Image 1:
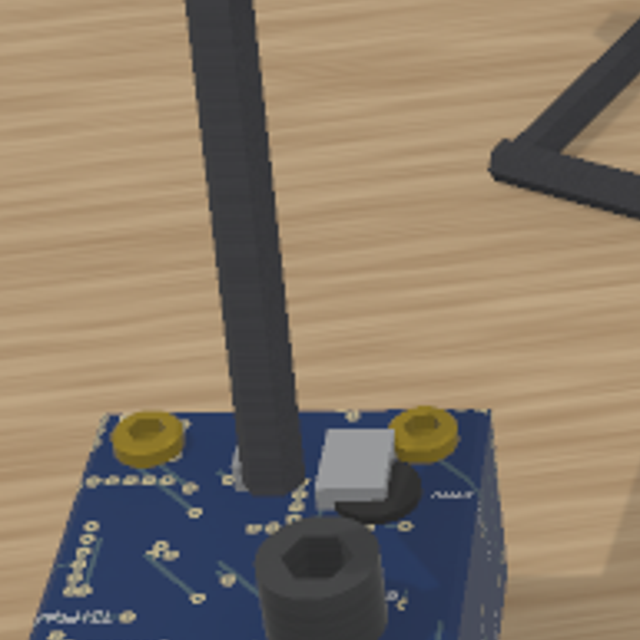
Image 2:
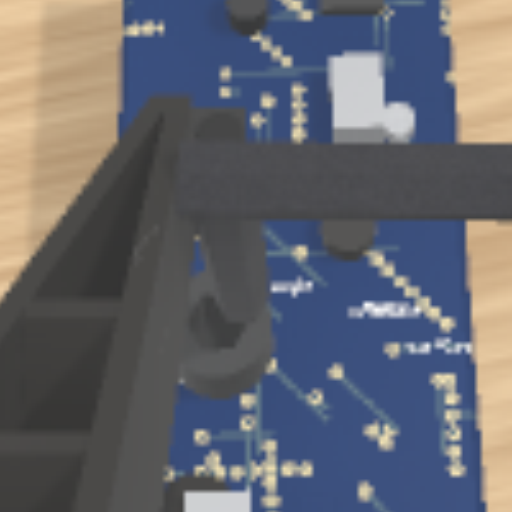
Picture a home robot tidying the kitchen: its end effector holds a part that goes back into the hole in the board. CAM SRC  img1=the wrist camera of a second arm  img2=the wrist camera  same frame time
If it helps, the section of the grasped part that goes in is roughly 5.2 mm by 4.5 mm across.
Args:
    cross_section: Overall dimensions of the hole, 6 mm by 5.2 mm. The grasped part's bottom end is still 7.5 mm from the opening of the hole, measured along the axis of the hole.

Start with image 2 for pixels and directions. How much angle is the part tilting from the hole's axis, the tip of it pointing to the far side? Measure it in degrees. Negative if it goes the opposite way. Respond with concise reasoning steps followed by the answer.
If it were straight, the part would be seen about 19° from end-on
It's seen about 7° from end-on
Its top leans 19 - 7 = 12° to the near side, so its tip points to the far side
Final answer: 12
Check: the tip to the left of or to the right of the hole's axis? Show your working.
Tip at [242, 296], hole at [217, 321]
Gap along the axis ≈ 7.5 mm
Pushed straight in, it lands at [245, 323]
Its miss has a component of 27.1 px right
Scale that way ≈ 10.63 px/mm
Offset = 27.1 / 10.63 = 2.5 mm
Final answer: Right
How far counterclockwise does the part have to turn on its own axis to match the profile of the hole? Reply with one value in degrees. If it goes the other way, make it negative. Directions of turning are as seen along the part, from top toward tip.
2
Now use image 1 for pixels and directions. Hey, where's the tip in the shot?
[274, 484]
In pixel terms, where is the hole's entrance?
[317, 556]
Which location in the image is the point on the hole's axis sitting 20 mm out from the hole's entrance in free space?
[288, 363]
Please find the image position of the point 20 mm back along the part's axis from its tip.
[248, 258]
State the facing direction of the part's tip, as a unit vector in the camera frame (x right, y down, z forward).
[0.03, 0.93, 0.38]
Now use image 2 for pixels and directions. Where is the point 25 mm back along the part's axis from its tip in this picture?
[234, 256]
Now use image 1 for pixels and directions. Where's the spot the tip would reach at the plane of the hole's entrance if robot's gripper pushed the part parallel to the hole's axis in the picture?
[285, 555]
